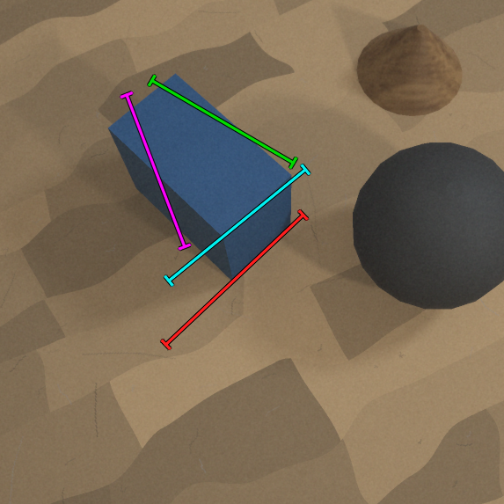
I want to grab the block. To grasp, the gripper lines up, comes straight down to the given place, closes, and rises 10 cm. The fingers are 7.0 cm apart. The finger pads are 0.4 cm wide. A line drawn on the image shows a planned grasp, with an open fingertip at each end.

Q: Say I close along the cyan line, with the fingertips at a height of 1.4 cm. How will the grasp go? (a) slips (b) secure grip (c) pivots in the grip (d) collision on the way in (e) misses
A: b
